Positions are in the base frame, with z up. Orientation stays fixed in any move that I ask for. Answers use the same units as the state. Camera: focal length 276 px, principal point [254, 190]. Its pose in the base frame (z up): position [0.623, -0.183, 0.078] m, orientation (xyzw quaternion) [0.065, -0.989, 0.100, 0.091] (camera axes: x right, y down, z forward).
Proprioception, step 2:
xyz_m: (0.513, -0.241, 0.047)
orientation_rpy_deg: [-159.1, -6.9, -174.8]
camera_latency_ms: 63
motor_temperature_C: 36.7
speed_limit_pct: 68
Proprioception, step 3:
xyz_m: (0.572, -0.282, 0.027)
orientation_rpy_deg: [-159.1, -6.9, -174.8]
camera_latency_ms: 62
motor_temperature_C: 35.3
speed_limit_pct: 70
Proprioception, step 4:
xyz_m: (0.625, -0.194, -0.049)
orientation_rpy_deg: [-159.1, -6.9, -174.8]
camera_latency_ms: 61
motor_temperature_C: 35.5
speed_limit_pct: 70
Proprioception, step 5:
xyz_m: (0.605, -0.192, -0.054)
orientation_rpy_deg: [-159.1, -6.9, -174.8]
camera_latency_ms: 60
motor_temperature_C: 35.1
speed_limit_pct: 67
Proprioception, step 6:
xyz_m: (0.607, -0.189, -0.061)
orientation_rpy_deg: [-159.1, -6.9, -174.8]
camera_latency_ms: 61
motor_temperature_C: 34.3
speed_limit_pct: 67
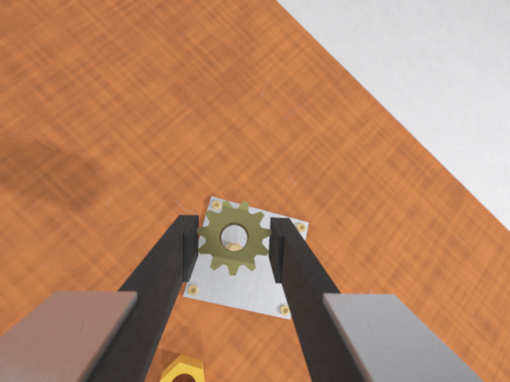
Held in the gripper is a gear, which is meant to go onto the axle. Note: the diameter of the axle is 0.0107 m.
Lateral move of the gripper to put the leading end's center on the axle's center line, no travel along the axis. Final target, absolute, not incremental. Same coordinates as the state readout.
(0.601, -0.182, -0.061)

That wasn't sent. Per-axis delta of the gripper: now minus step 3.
(0.035, 0.093, -0.088)

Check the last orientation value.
[-159.1, -6.9, -174.8]

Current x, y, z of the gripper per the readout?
(0.607, -0.189, -0.061)

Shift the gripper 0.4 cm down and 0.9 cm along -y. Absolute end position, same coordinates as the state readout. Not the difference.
(0.607, -0.198, -0.065)
